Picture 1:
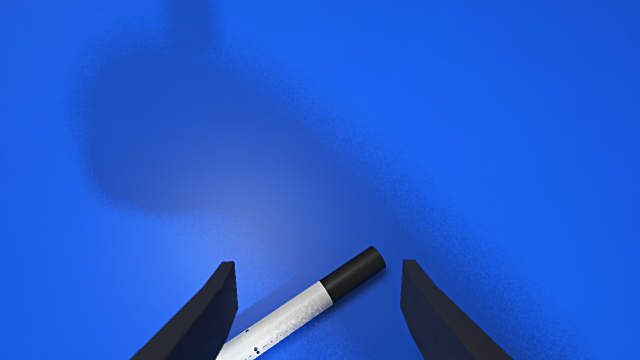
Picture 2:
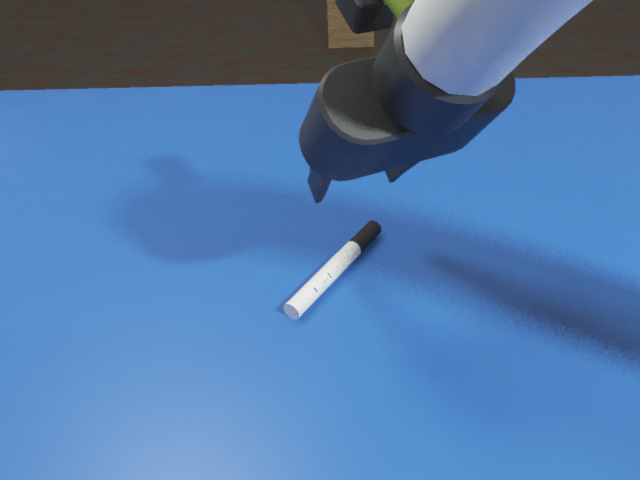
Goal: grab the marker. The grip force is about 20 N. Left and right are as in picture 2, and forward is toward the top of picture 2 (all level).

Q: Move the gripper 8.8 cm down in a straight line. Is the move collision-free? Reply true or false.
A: false
